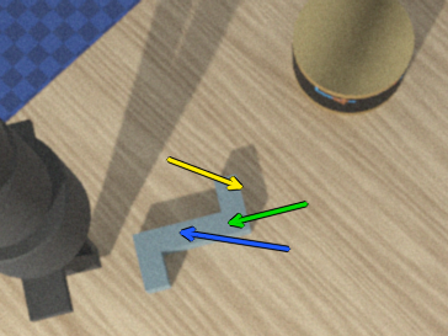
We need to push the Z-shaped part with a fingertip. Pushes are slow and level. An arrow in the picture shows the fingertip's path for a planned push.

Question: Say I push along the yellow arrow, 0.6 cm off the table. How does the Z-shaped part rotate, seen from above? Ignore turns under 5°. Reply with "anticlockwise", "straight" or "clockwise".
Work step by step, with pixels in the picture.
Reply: The push goes from [169, 159] to [240, 186].
In the picture, it goes mostly right.
The center of mass is at [192, 234].
The push's line passes above the center of mass.
Pushing right, above the center of mass, turns it clockwise.
Answer: clockwise
